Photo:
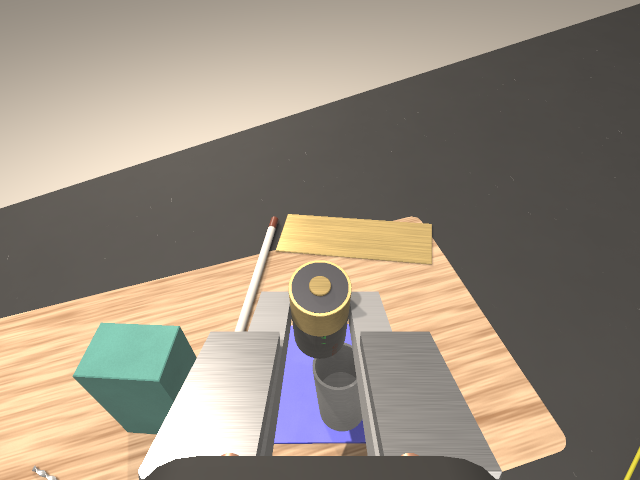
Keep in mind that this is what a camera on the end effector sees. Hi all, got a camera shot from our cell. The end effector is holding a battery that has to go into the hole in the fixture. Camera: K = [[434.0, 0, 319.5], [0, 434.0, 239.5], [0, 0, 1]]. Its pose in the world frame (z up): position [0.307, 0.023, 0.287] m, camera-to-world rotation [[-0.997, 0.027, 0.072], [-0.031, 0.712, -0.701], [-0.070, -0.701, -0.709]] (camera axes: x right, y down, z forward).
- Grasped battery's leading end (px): [320, 333]
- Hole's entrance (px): [338, 365]
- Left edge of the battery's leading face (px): [294, 335]
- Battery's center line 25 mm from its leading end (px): [320, 312]
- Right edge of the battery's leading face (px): [345, 331]
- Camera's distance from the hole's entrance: 25.7 cm
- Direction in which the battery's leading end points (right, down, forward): [0.00, 0.56, 0.83]
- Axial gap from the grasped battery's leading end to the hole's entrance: 37.7 mm
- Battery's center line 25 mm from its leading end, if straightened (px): [316, 304]
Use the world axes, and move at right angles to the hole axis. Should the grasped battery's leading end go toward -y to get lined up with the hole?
Yes
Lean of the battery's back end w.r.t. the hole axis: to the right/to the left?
Right
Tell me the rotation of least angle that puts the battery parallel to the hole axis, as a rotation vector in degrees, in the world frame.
[10, 4, 0]
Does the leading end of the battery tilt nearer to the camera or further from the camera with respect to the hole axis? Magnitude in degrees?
11 degrees further
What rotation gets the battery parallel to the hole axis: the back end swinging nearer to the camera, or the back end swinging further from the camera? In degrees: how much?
11 degrees further
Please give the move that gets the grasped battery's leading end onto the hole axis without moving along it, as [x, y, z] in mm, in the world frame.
[-7.7, -3.2, 0.0]
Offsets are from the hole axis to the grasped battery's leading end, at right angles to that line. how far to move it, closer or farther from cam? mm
farther, 2.4 mm
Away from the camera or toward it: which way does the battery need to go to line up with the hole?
away
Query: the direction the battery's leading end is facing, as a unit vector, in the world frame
[0.07, -0.18, -0.98]
